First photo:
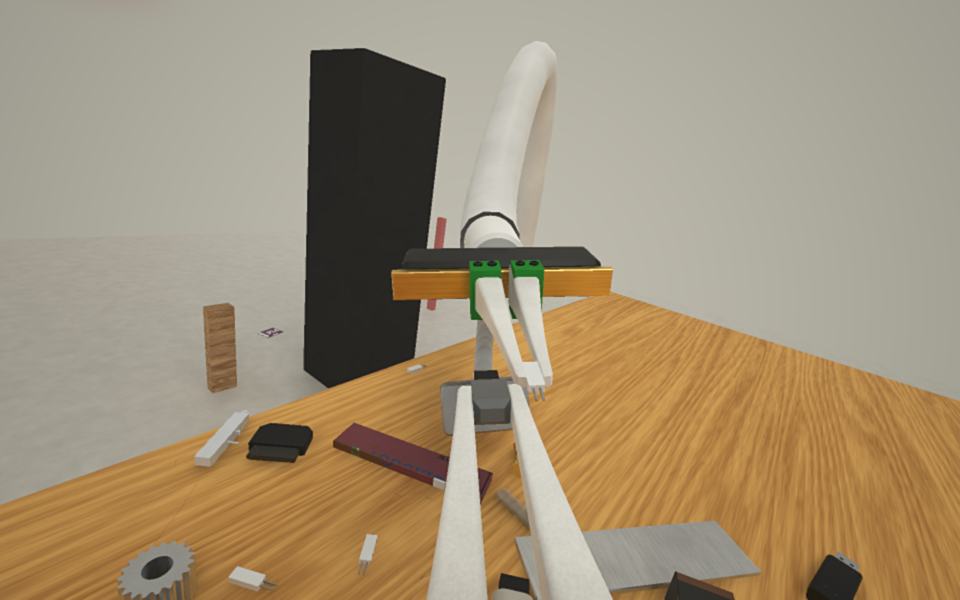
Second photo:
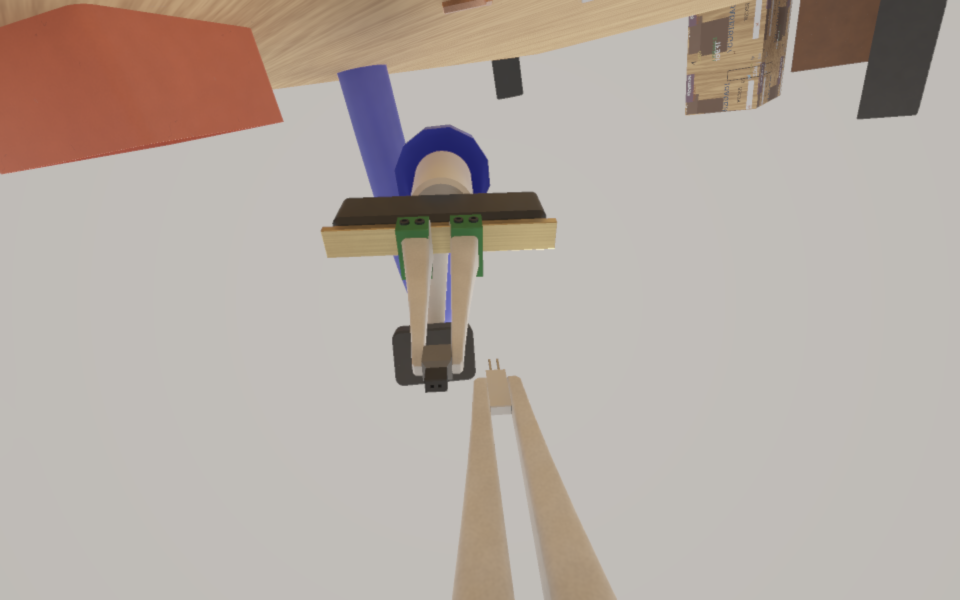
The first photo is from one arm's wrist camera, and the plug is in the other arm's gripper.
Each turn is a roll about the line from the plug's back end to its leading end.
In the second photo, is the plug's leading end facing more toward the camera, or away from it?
Away
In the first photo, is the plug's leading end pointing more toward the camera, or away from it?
Toward
